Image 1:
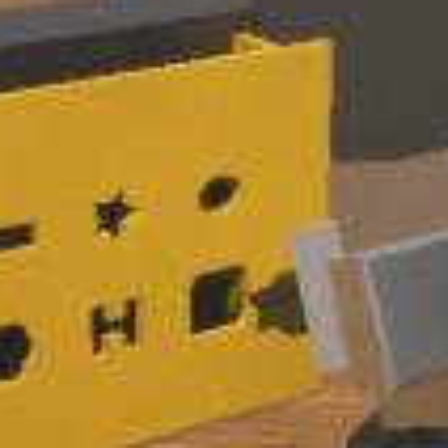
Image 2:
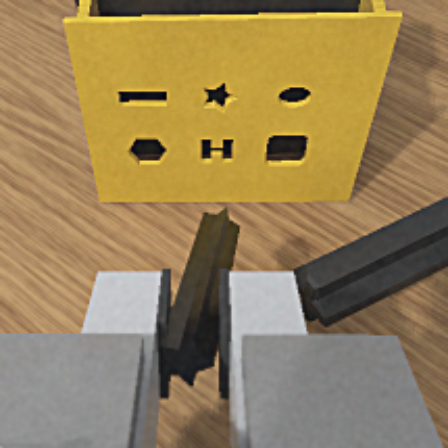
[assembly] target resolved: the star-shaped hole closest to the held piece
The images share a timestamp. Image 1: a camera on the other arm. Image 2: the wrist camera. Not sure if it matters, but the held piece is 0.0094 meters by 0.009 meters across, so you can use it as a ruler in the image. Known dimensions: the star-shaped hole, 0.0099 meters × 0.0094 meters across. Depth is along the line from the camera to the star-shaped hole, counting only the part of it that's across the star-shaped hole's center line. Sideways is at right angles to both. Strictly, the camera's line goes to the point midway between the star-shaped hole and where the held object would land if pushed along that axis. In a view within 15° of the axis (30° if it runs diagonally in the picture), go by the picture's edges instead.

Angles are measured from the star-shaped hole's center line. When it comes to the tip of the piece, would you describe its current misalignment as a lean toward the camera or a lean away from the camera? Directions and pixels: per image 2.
Away
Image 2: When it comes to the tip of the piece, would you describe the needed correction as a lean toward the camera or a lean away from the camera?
Toward
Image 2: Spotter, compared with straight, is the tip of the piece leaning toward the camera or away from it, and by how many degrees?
Away from the camera, 29°
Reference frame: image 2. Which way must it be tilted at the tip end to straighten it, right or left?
left
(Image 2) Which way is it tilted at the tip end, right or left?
right
